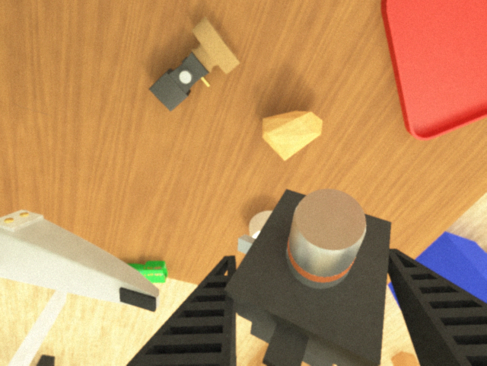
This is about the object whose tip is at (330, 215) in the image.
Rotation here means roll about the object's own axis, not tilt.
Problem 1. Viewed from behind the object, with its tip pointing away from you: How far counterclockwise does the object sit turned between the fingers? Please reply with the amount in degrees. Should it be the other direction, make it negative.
26.3

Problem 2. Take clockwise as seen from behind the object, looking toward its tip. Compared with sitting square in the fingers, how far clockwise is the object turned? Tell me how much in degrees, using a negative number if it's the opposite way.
-26.3

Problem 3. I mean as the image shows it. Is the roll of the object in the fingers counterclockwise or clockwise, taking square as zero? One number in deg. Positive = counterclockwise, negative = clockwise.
-26.3
